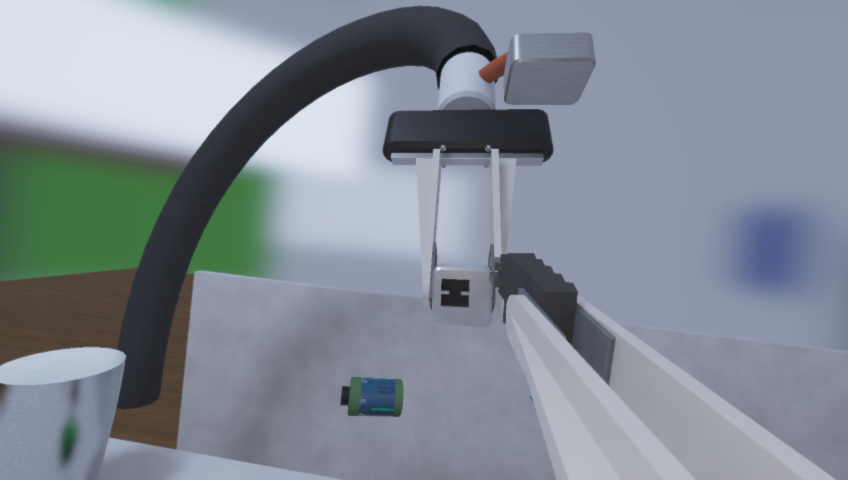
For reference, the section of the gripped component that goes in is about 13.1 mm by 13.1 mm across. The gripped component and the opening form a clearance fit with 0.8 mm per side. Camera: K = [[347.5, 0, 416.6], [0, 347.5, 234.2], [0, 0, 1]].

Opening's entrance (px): [455, 293]
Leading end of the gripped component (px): [501, 268]
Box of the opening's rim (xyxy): [441, 279, 468, 306]
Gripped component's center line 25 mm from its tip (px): [515, 284]
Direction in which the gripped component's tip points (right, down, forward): [-0.02, -0.21, 0.98]
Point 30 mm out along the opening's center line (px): [454, 307]
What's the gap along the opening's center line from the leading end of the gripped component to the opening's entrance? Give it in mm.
Hard to tell when looking along the axis: probably 0 to 17 mm. A side view would settle it.
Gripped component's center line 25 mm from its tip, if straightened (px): [507, 277]
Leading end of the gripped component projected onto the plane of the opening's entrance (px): [500, 267]
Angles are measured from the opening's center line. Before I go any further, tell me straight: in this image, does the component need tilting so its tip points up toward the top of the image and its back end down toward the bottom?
No
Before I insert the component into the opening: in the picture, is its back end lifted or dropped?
Dropped
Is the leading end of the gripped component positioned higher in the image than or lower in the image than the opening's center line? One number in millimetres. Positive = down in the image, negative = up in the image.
-15.1
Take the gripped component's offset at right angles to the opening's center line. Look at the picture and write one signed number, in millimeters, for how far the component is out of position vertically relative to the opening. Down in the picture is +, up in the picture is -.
-15.1 mm
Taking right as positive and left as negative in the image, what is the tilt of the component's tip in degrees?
-8°
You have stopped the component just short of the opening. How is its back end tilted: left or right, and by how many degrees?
Right, 8°
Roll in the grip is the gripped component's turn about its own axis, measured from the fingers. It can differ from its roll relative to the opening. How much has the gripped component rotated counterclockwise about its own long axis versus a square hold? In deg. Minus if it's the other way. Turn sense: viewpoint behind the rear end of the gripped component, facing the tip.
0
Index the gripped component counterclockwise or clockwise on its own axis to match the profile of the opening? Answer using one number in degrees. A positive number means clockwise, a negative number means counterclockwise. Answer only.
0
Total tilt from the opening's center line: 12°
